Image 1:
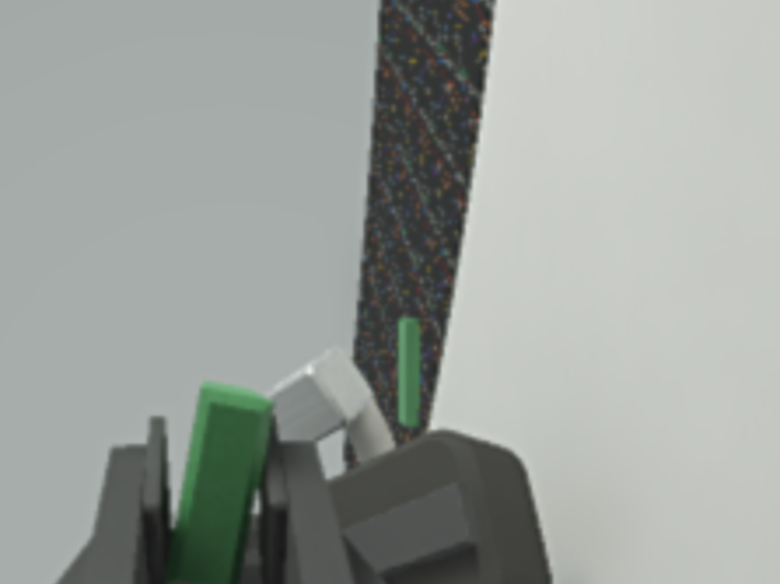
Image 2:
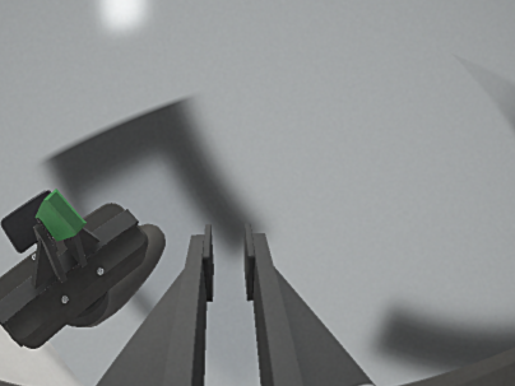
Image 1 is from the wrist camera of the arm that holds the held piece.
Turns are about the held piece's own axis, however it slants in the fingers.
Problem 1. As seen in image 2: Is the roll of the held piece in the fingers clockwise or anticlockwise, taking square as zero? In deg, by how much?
12 degrees anticlockwise
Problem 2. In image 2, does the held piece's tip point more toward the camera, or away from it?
toward
